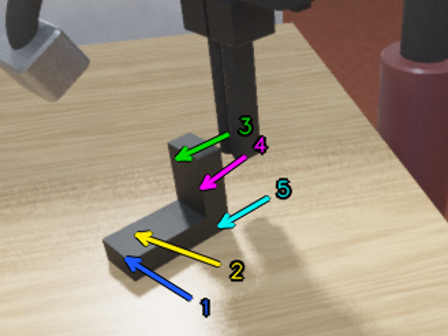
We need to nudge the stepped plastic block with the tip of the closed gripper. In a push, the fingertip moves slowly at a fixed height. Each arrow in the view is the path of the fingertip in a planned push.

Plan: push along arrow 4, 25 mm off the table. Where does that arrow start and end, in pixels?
From (244, 157) to (202, 187)

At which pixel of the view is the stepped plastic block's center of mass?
(179, 210)

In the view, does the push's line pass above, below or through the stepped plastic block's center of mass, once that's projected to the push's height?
Through it

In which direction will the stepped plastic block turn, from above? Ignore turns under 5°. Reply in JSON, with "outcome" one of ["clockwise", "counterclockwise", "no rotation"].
{"outcome": "no rotation"}
